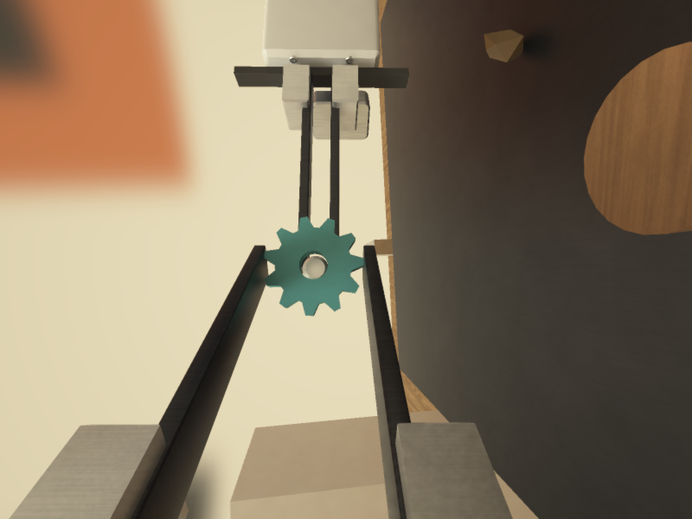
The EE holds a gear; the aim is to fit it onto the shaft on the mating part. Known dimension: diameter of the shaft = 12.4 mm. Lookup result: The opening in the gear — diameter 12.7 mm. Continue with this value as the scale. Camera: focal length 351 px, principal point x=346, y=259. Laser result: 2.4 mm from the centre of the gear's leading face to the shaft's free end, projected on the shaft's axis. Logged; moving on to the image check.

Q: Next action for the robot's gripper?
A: It's lined up and straight, so slide it straight on.

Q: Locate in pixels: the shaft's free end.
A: x=315, y=268

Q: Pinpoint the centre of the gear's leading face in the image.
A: x=314, y=267

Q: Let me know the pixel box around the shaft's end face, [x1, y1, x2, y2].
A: [305, 258, 324, 277]

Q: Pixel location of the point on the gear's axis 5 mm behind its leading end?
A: x=313, y=265

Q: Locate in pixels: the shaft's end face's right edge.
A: x=325, y=268

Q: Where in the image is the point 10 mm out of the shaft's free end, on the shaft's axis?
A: x=313, y=265

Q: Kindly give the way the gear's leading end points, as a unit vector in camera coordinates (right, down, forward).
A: [-0.02, 0.17, 0.99]
